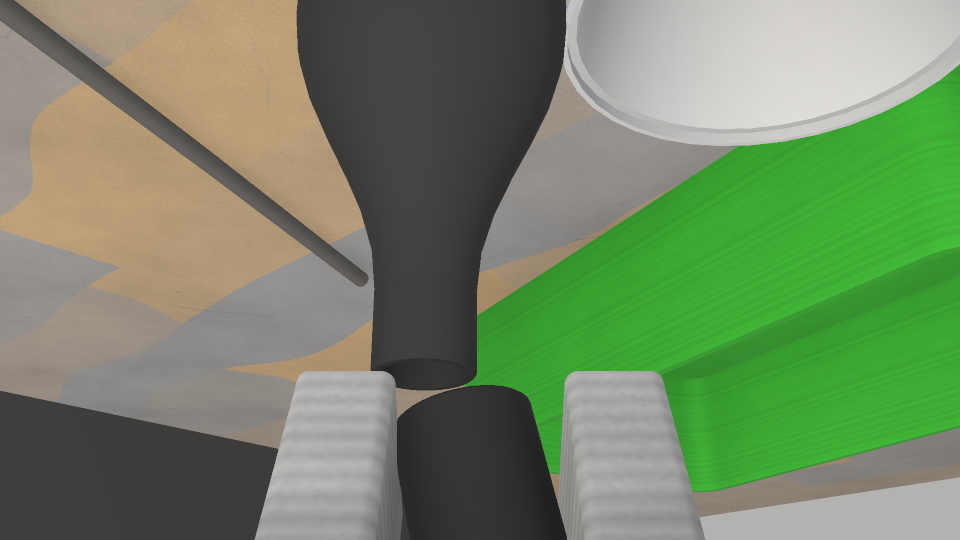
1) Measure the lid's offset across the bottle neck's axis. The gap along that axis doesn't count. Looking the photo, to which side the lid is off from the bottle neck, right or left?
Right
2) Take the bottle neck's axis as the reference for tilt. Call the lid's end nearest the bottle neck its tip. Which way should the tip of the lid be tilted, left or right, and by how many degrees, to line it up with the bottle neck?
Right, 12 degrees
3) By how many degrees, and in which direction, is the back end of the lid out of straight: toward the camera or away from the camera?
10°, toward the camera
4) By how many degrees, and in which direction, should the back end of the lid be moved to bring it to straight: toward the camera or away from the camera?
10°, away from the camera
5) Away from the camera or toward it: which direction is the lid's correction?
Toward the camera.
